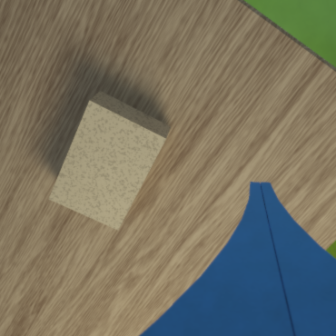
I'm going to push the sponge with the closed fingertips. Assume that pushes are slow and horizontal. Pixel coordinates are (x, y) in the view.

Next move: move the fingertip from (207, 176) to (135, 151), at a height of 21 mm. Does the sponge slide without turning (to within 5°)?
No
